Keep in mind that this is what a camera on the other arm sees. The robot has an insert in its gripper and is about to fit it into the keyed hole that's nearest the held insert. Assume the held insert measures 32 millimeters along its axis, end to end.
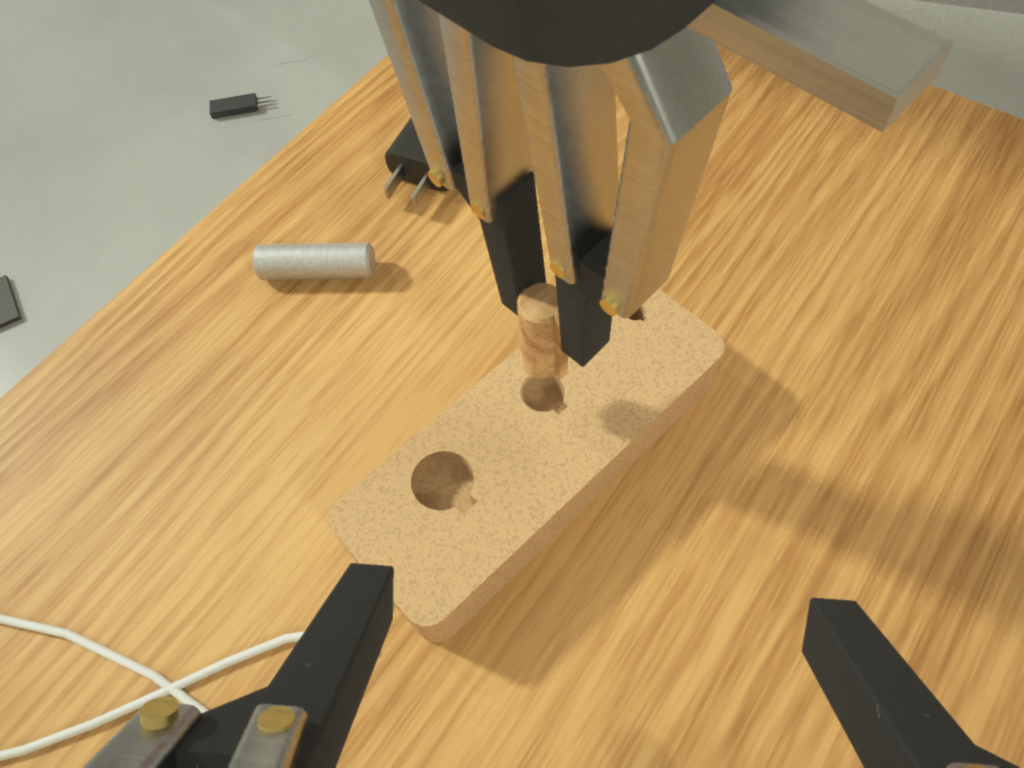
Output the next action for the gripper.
It's lined up and straight, so push it straight in.
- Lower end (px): (542, 360)
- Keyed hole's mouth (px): (543, 391)
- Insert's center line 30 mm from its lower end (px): (541, 304)
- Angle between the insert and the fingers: 5°
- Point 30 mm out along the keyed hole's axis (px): (543, 343)
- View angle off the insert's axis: 31°
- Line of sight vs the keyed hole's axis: 29°
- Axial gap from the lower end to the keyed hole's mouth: 19.5 mm
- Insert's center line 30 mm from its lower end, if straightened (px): (541, 304)
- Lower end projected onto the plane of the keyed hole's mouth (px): (542, 391)
